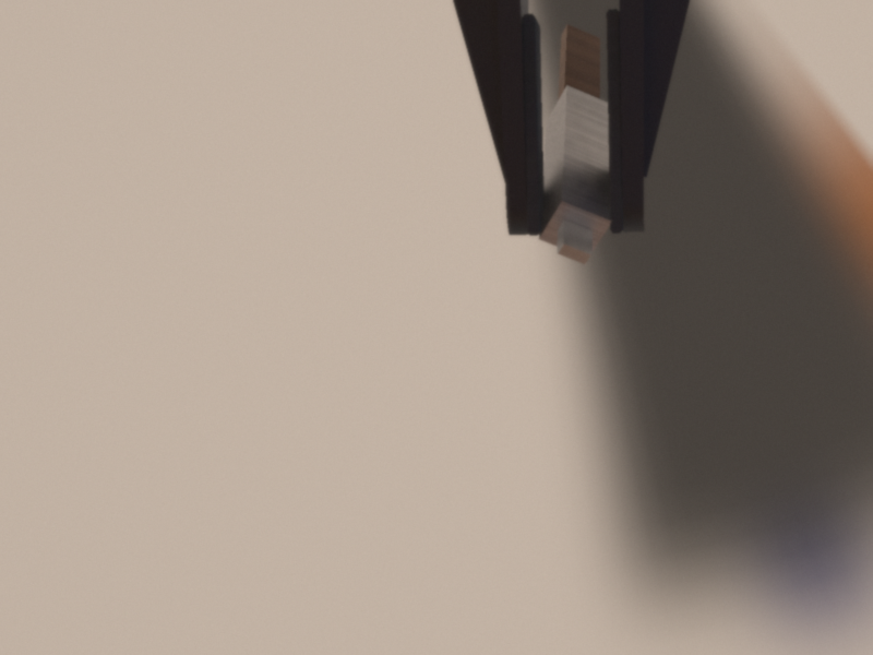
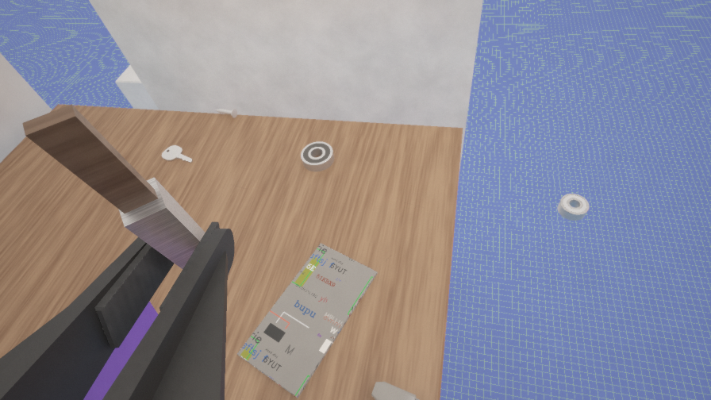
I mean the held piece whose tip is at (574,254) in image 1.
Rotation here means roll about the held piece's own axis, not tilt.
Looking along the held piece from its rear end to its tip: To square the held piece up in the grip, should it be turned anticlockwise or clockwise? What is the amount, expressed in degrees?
clockwise, 29.1°
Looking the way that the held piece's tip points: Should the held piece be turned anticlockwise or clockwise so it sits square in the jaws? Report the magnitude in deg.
clockwise, 29.1°
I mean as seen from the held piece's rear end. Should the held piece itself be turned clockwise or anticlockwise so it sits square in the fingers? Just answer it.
clockwise
